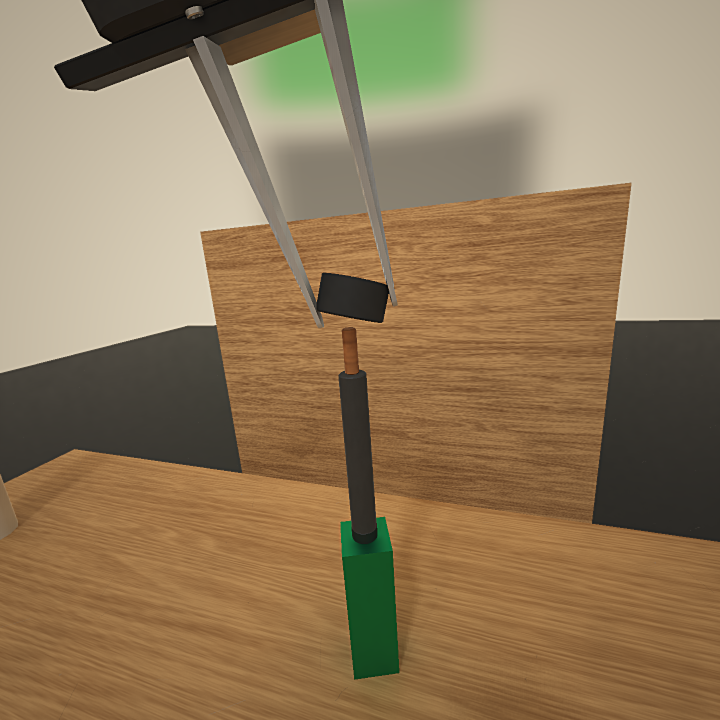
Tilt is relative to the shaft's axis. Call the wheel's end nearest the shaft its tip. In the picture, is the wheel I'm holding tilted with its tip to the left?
Yes
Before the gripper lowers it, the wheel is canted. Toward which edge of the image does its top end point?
Right
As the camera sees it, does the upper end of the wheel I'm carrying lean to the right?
Yes
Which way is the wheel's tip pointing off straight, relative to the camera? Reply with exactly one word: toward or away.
toward
